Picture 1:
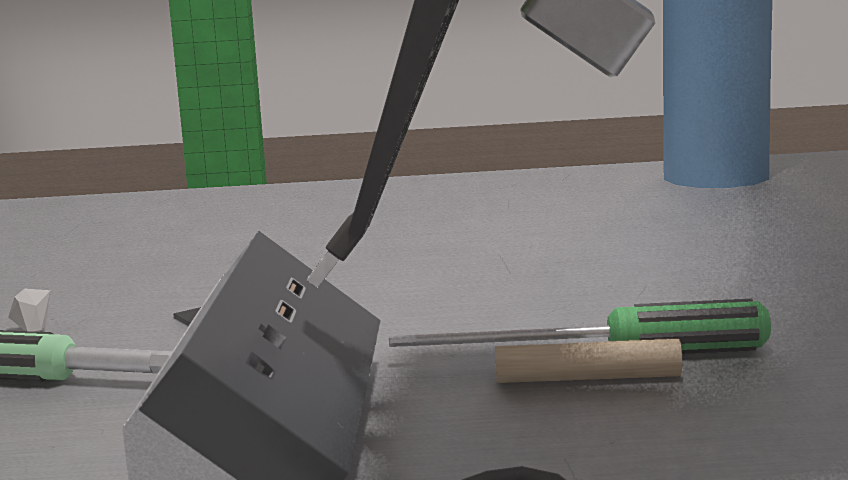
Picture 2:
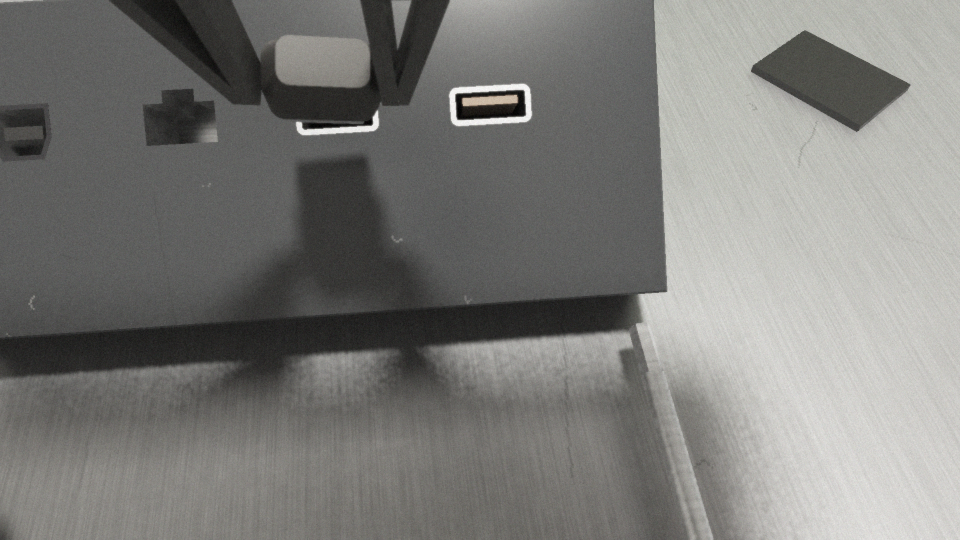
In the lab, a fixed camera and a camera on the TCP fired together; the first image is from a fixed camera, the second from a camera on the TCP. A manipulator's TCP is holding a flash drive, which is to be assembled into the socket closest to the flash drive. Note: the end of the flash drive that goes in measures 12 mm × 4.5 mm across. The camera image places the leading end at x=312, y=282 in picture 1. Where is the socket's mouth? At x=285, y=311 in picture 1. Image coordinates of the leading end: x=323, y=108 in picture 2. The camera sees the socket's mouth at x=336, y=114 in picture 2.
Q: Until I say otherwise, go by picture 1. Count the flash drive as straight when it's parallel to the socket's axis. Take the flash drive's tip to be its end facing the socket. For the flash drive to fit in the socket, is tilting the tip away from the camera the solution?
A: Yes

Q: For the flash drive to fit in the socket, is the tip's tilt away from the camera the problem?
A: No

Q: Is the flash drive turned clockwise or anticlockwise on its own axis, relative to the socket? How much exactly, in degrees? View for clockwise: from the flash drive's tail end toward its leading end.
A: 4° clockwise

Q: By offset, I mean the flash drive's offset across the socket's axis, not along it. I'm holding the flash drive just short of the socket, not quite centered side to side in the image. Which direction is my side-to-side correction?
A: Leftward.

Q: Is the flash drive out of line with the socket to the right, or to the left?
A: right

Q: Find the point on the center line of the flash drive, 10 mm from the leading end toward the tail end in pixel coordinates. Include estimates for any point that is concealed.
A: x=331, y=258

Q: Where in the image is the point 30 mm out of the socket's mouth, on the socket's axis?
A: x=340, y=241

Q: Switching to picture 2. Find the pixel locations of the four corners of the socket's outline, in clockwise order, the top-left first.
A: x=300, y=102, x=371, y=98, x=373, y=125, x=302, y=130

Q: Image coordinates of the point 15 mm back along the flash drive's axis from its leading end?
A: x=323, y=88

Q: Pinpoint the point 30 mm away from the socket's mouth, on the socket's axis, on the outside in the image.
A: x=299, y=76

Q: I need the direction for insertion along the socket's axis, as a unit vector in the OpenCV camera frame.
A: [-0.05, -0.07, 1.00]

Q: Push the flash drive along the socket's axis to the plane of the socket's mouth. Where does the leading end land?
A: x=337, y=121

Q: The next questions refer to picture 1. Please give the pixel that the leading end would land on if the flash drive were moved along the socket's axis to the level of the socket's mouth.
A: x=288, y=313

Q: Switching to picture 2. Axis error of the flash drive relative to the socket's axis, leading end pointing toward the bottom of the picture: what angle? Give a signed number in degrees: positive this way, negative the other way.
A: 1
